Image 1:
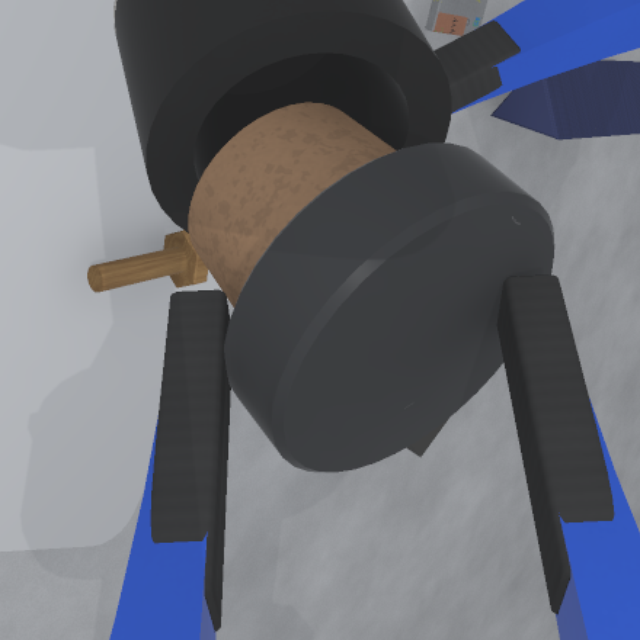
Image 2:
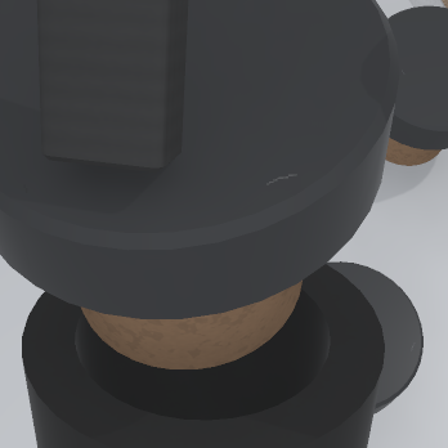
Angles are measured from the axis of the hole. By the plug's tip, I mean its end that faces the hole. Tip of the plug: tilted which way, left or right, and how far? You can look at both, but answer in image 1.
19° to the left
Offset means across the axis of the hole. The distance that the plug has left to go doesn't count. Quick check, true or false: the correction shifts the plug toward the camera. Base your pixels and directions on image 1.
True
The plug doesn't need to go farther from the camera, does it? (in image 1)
No, it doesn't.
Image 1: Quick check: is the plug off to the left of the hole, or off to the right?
It's off to the left.
